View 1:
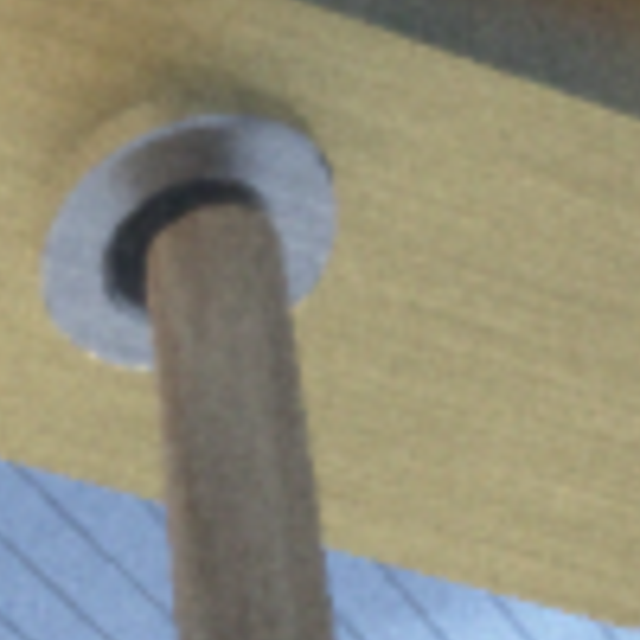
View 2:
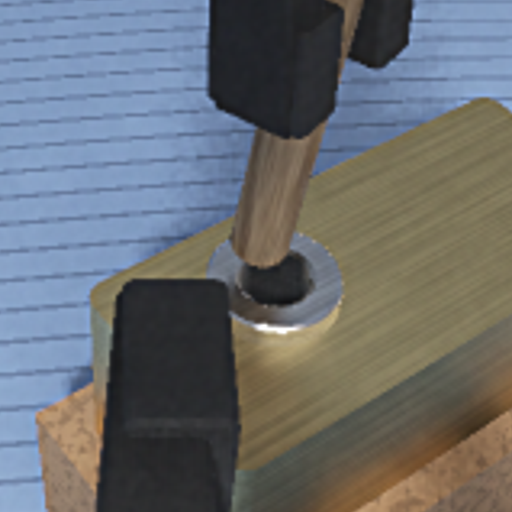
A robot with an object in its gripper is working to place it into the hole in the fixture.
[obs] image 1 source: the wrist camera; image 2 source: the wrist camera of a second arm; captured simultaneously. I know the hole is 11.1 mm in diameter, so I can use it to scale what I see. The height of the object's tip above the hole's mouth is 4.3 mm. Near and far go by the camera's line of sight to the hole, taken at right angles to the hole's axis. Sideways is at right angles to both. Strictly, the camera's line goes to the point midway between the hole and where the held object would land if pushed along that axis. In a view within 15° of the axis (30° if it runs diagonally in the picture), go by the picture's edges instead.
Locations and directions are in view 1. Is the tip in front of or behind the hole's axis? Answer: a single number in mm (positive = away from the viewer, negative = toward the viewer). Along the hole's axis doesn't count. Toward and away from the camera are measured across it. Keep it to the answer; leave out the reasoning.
-3.1
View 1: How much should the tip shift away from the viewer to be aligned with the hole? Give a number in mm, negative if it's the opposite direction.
3.1
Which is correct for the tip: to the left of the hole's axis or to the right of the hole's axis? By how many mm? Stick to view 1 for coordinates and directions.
1.5 mm right
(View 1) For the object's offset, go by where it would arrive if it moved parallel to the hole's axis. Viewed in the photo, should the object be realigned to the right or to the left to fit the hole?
Left
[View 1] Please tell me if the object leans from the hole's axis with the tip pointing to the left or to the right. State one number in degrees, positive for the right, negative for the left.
8
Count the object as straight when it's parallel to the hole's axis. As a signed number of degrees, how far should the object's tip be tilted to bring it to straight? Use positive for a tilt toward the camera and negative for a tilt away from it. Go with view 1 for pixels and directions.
-6°
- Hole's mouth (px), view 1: (189,254)
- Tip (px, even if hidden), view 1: (212,247)
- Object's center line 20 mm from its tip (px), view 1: (236,470)
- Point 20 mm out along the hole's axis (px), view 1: (246,435)
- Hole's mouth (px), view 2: (275,276)
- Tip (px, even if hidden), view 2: (258,246)
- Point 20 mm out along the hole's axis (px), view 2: (287,178)
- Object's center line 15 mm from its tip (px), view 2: (275,184)
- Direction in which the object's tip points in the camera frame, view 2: [-0.06, 0.46, 0.89]
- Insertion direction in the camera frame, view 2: [0.02, 0.59, 0.81]
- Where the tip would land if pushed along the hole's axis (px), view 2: (256,265)
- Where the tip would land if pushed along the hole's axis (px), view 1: (200,211)
